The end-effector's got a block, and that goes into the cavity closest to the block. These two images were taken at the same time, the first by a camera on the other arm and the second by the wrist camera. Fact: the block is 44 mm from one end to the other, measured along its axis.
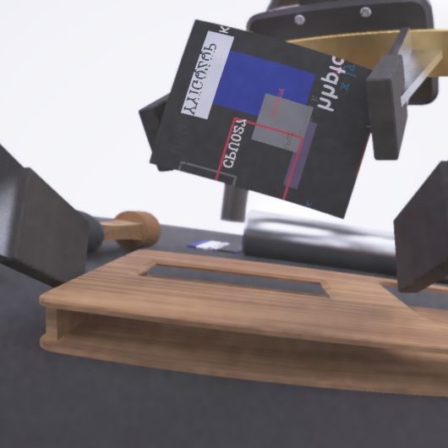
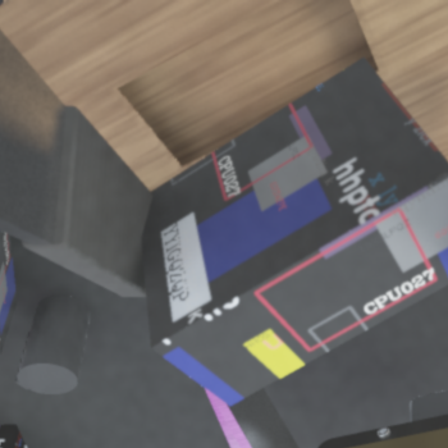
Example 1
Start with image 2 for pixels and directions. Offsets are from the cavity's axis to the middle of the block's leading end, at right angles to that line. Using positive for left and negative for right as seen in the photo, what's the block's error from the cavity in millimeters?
-4.0 mm

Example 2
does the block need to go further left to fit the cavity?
yes

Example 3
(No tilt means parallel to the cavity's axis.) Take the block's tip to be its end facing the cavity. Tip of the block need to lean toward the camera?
Yes

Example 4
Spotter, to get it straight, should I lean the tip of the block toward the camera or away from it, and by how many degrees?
Toward the camera, 4°

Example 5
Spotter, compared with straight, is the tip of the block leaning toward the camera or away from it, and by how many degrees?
Away from the camera, 4°

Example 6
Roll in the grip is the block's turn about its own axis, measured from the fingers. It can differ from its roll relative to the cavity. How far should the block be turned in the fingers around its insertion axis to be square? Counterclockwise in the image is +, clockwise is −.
-26°

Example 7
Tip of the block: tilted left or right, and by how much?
Left by 9°

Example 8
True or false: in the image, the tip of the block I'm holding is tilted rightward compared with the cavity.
False

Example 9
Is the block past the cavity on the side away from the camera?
Yes

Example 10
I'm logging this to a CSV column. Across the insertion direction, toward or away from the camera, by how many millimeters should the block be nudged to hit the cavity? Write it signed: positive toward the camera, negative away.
6.6
